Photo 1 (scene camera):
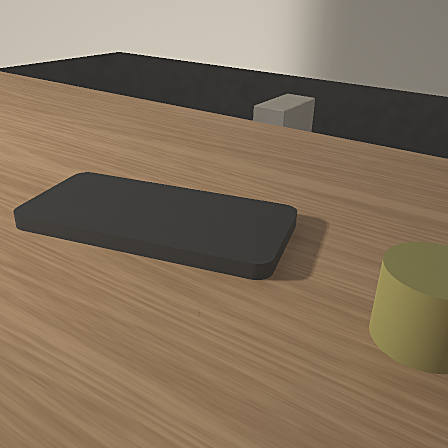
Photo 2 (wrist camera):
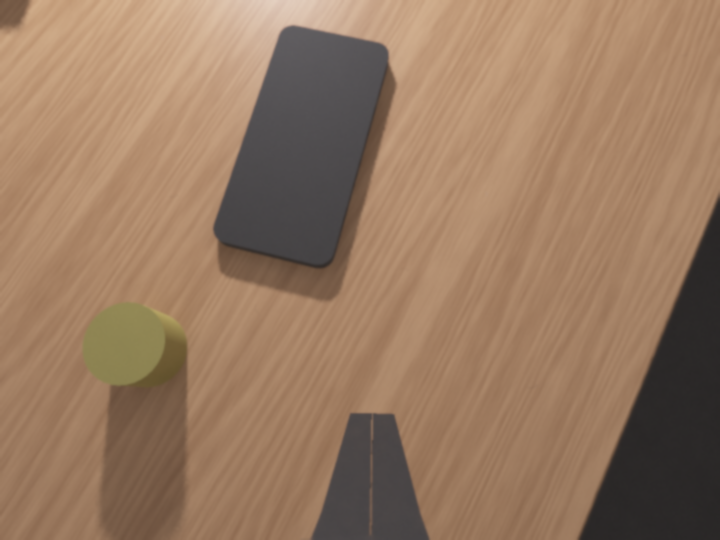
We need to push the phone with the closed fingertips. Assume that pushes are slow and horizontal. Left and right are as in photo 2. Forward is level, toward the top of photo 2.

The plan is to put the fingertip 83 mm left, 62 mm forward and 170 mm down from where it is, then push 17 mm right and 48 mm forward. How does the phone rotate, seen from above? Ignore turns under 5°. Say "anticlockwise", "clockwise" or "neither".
neither
